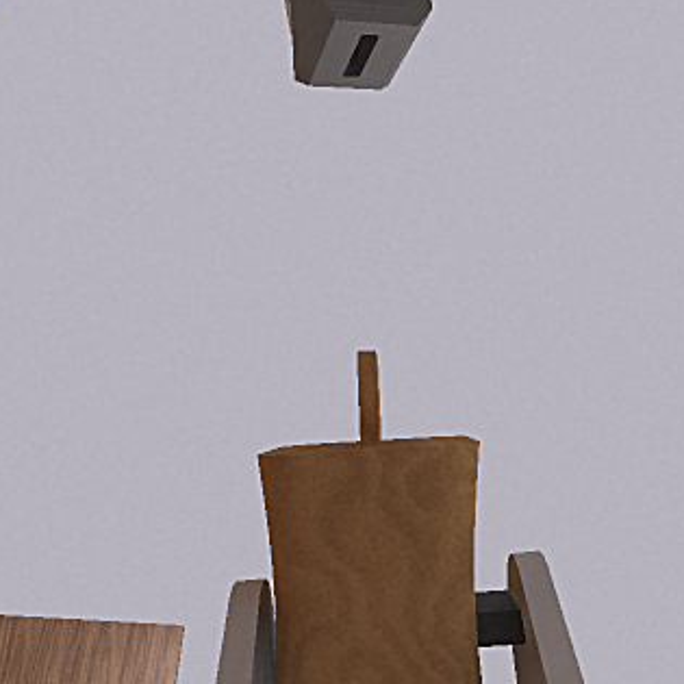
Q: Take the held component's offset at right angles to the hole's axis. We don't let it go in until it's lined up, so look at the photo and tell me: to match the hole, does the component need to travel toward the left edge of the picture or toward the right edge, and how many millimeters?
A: Toward the right edge, 1.6 mm
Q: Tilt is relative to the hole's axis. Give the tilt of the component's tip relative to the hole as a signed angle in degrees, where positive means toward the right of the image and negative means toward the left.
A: +2°
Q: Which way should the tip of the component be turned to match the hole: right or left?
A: Left
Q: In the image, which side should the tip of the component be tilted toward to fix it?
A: Left
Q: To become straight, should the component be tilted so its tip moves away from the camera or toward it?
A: It should be tilted so its tip moves away from the camera.
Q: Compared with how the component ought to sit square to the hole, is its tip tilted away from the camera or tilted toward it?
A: Toward it
